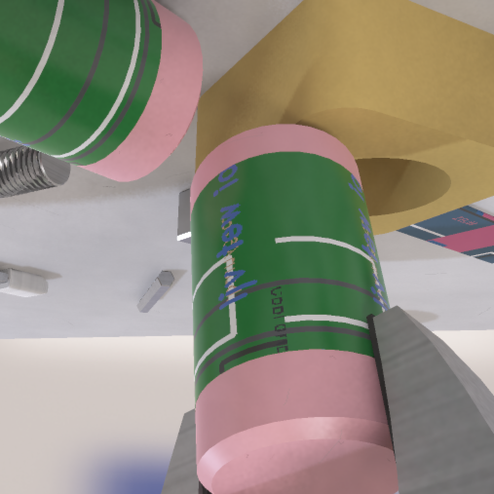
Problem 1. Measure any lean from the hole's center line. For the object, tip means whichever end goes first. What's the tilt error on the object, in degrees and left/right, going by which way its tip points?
8° left

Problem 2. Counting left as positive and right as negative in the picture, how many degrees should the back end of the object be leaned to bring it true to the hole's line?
8°

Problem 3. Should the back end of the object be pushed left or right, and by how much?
Left, 8°

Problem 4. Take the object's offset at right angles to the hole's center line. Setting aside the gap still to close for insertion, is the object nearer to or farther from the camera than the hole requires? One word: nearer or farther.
nearer

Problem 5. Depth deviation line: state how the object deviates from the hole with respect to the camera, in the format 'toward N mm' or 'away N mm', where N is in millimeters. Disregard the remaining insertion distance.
toward 25.5 mm

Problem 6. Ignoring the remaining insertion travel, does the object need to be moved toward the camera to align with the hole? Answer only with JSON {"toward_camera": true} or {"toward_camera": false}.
{"toward_camera": false}

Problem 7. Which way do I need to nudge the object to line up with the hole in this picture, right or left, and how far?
Right, 18.3 mm

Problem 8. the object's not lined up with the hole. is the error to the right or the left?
to the left

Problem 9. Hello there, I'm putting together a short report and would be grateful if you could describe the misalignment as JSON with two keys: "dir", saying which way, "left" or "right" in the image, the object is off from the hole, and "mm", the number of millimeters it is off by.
{"dir": "left", "mm": 18.3}

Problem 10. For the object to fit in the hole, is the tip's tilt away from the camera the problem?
Yes

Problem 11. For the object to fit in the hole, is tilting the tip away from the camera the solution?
No

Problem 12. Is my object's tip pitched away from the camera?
Yes.
